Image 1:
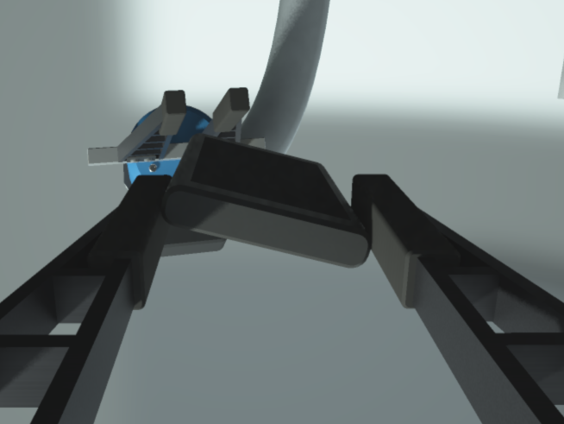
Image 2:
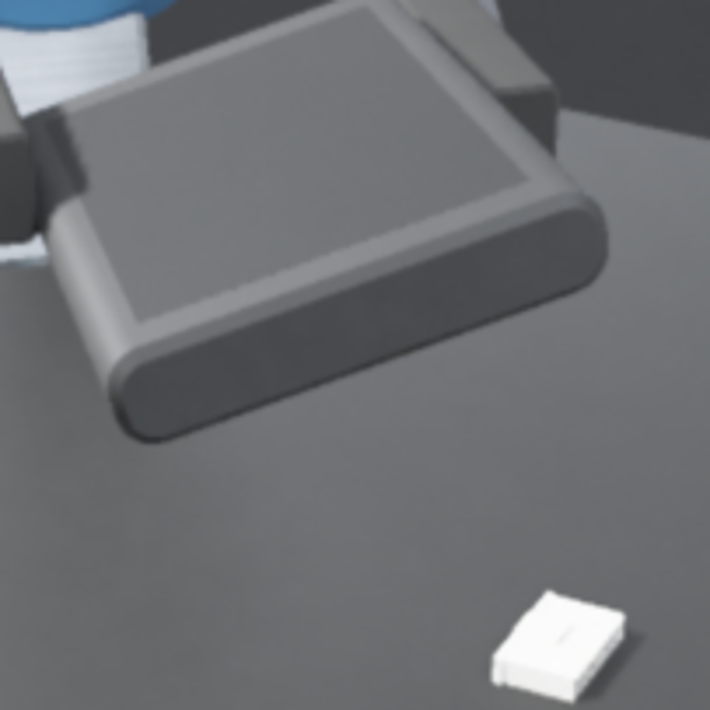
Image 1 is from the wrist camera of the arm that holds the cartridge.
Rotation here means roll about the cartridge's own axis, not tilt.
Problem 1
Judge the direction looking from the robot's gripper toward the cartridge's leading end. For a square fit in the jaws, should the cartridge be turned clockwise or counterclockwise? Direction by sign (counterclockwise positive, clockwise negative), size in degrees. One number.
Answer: 14
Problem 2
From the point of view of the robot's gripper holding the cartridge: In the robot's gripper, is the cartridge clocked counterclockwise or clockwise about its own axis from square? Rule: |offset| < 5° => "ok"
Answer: clockwise
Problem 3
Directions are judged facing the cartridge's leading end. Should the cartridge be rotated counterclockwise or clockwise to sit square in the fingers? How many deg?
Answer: clockwise, 14°
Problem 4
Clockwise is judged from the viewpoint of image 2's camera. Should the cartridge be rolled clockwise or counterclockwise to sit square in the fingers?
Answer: clockwise
